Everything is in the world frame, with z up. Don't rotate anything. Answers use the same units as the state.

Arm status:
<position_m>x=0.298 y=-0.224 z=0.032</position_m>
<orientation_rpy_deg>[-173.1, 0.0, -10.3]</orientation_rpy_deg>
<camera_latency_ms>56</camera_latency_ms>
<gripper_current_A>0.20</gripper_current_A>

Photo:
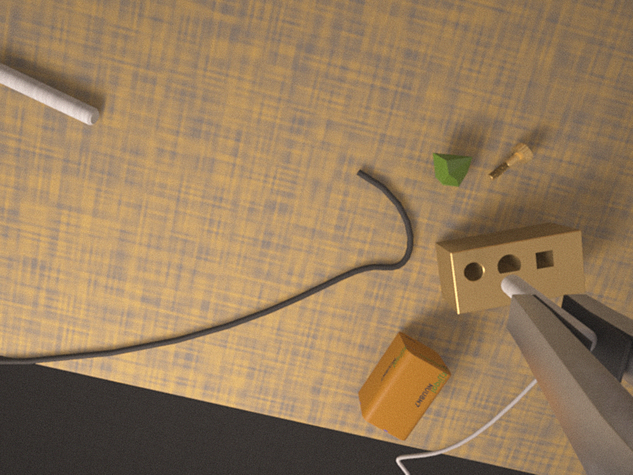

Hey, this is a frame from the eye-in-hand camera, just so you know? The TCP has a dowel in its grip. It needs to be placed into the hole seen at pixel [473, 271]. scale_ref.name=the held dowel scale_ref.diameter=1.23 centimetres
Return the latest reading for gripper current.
0.20 A
